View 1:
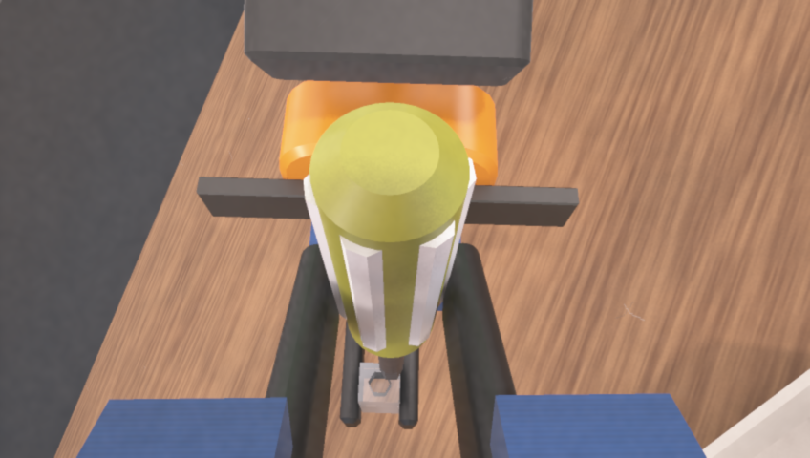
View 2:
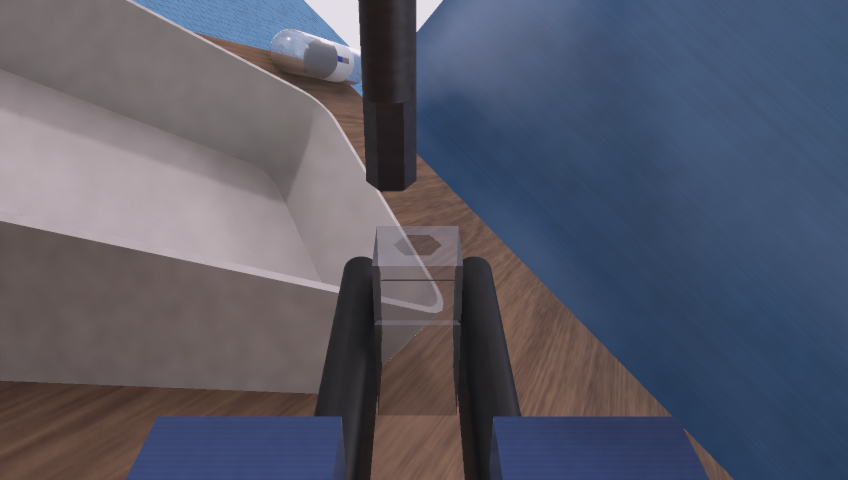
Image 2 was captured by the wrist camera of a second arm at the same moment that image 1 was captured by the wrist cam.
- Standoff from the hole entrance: 0.88 cm
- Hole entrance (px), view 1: (379, 382)

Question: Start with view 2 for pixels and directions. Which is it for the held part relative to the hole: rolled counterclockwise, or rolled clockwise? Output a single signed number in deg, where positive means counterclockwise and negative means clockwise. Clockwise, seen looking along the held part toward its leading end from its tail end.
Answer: +2

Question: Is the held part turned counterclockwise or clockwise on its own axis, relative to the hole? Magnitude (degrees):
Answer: Counterclockwise, 2°
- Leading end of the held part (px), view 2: (391, 183)

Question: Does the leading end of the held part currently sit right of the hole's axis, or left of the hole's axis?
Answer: Left

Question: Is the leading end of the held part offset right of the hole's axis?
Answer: No
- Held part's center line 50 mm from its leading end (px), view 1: (390, 311)
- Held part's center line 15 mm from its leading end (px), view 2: (388, 46)

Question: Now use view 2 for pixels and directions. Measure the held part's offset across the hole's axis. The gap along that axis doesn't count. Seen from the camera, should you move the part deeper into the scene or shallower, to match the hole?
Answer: Deeper

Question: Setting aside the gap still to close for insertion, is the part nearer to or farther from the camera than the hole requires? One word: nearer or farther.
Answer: nearer
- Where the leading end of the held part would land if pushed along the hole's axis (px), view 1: (391, 376)
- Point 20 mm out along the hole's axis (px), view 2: (417, 80)
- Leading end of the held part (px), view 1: (391, 369)
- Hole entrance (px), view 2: (417, 244)
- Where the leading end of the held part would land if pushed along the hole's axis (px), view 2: (393, 251)
